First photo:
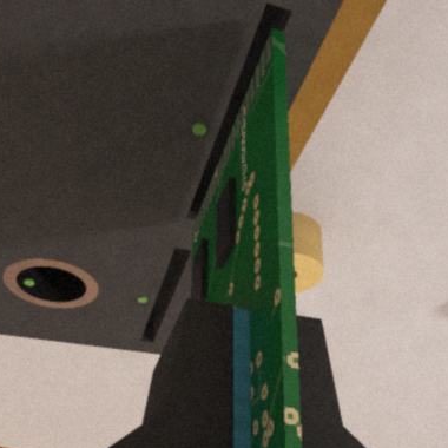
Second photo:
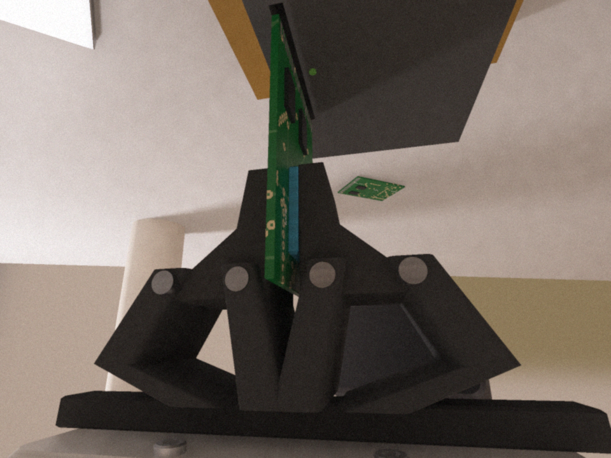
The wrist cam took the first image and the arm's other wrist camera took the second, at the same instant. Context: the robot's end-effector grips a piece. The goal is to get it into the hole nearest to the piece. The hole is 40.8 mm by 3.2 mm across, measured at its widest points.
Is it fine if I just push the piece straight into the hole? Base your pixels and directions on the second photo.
Yes. It's lined up and straight, so slide it straight in.
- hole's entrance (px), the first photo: (228, 134)
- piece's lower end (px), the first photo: (229, 148)
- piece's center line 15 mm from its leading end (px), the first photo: (229, 235)
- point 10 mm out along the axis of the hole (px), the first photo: (229, 191)
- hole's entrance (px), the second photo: (296, 73)
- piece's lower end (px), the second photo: (295, 79)
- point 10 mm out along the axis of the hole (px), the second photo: (296, 104)
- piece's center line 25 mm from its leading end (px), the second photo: (296, 162)
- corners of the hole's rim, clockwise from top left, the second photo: (268, 5), (282, 2), (315, 119), (305, 120)
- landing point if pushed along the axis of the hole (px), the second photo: (295, 73)
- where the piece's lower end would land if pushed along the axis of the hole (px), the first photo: (229, 136)
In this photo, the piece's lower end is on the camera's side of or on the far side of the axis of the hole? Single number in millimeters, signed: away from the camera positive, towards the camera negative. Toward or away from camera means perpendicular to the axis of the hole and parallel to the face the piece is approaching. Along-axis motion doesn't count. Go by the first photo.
+0.3
